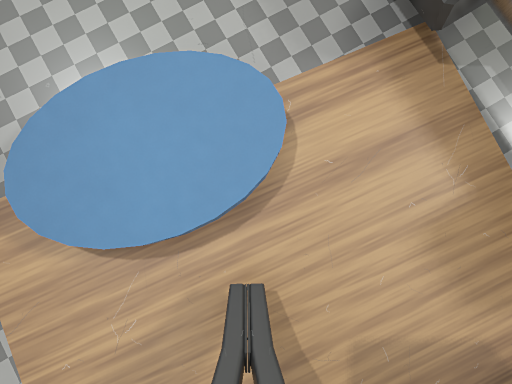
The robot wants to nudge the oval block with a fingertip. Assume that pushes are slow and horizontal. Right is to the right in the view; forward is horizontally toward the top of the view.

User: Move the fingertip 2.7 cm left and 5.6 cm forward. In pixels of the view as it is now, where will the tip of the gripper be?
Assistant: (189, 171)

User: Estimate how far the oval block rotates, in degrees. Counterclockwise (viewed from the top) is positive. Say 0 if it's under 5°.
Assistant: 8

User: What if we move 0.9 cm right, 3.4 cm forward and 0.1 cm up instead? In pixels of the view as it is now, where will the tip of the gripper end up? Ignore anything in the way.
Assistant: (267, 217)
